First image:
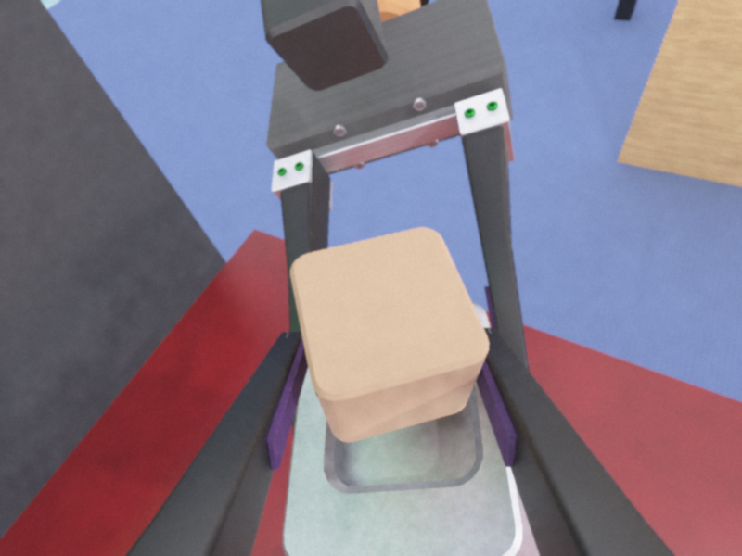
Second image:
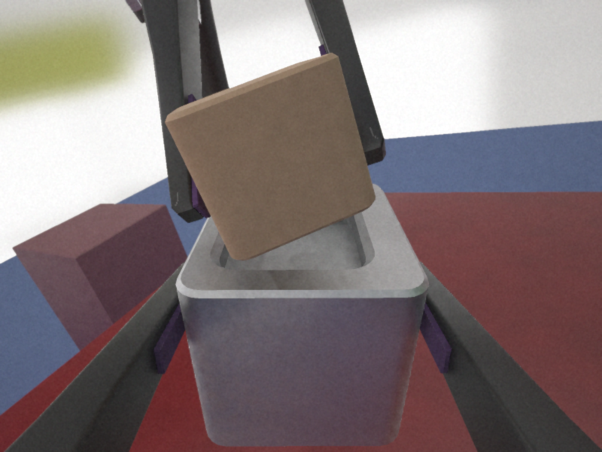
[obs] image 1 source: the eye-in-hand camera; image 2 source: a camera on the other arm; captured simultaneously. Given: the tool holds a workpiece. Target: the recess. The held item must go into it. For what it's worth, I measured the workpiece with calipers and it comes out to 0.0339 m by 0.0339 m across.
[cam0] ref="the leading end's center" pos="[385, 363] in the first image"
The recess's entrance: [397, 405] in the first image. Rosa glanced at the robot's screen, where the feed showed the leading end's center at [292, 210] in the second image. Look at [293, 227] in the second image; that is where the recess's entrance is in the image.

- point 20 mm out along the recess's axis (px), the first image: [370, 375]
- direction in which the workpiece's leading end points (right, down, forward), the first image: [0.04, 0.56, 0.83]
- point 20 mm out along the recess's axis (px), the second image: [292, 157]
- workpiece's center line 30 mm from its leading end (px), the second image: [246, 88]
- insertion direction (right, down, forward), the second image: [0.00, 0.88, 0.47]
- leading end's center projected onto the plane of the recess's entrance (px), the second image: [293, 241]
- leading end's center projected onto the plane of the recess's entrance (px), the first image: [396, 377]

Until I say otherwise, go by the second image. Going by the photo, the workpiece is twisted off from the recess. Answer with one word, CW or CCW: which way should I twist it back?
CW

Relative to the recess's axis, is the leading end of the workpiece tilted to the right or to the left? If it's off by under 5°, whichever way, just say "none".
right

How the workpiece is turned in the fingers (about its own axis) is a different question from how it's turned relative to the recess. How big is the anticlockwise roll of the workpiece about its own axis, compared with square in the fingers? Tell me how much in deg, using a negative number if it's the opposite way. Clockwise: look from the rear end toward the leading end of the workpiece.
15

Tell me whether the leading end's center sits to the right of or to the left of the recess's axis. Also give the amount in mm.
left, 0.1 mm

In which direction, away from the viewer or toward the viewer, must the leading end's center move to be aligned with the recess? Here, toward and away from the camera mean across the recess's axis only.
away

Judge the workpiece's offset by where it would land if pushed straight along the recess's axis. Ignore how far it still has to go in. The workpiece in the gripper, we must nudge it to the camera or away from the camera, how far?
Away from the camera, 7.9 mm.

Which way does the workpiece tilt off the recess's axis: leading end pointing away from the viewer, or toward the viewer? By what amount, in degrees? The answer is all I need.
toward, 3°

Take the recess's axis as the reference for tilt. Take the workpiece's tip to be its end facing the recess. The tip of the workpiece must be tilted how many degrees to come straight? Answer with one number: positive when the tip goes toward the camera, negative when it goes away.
-3°
